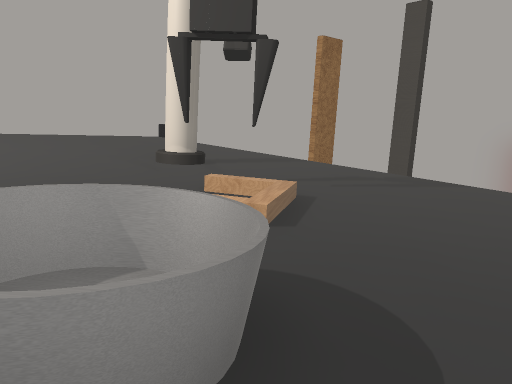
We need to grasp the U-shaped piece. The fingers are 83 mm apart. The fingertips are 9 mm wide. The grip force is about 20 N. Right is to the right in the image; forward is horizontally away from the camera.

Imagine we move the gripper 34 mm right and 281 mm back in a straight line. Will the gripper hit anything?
No
